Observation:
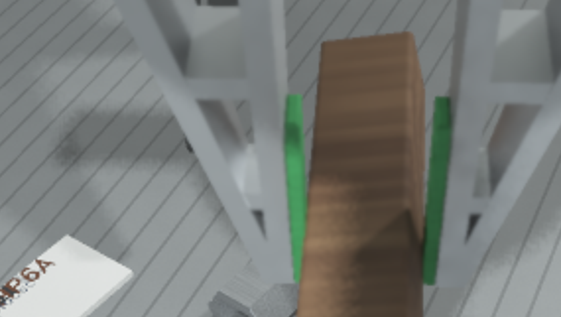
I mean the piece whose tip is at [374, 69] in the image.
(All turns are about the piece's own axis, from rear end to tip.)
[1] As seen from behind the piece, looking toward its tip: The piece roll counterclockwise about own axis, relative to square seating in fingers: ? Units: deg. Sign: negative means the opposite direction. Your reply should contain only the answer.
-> 11
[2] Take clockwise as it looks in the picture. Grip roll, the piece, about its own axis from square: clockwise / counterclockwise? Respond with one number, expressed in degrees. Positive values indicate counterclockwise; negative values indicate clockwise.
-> 11
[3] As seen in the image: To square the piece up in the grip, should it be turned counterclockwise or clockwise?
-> Clockwise
